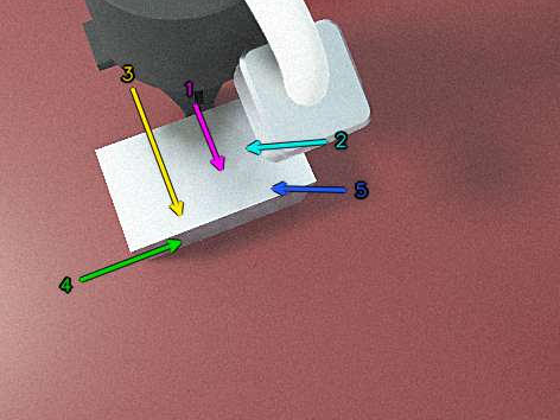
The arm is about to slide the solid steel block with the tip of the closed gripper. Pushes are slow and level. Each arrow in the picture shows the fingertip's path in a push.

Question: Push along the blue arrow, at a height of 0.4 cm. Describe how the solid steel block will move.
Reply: It slides along with almost no turn.
